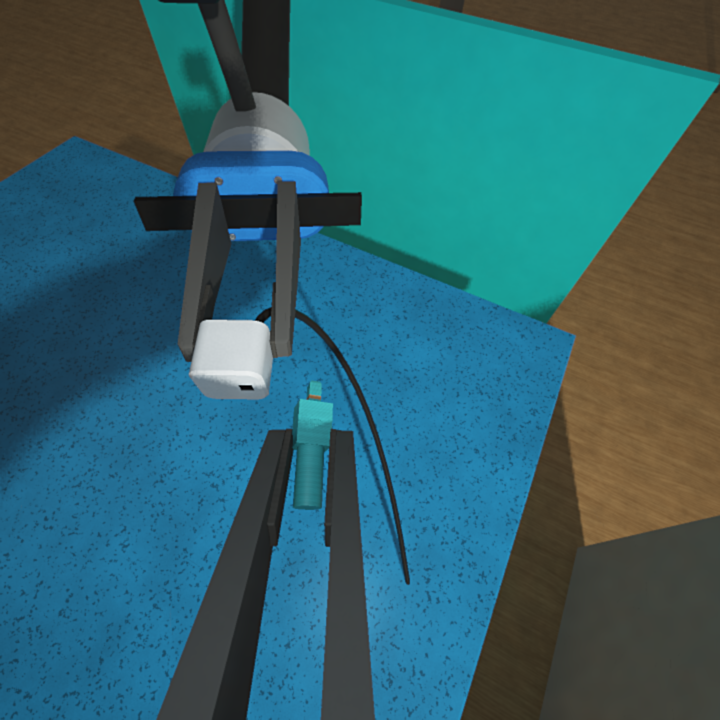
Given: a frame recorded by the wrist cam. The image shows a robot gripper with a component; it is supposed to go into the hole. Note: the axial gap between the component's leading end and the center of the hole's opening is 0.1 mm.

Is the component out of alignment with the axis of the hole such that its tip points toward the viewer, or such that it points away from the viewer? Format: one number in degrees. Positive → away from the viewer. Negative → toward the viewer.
0.0

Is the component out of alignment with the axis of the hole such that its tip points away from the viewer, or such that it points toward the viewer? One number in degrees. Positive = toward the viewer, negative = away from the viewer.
0.0

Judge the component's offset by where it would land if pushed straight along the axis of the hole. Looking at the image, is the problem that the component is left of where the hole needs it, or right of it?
It's right of it.

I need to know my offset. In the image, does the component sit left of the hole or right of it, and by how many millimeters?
Right of it, 27.0 mm

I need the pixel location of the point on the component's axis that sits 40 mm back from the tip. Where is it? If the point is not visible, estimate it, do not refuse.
[308, 484]

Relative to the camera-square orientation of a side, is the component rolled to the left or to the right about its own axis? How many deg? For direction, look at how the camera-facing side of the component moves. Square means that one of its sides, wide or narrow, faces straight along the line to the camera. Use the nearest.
Unclear from this view: probably between 6.0° left and 34.0° right. A closer look or another angle would help.

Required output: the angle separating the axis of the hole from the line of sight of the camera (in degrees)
66.6°

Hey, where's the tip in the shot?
[314, 382]

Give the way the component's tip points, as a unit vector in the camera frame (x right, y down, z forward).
[0.00, -0.88, 0.47]

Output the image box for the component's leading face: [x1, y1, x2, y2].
[309, 380, 319, 385]

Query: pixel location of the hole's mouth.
[246, 387]

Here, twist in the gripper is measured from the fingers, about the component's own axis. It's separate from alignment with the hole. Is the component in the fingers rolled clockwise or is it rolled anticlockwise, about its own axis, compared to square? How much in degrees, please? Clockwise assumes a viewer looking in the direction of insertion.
Can't tell exactly from this view: probably between 36.0° clockwise and 4.0° anticlockwise. A closer look or another angle would help.

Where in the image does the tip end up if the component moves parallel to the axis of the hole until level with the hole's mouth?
[314, 382]

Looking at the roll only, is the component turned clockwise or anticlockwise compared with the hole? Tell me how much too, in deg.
Unclear from this view: probably between 33.0° clockwise and 7.0° anticlockwise. A closer look or another angle would help.

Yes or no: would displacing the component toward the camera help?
No

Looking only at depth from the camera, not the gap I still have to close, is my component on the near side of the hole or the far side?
It's on the near side.
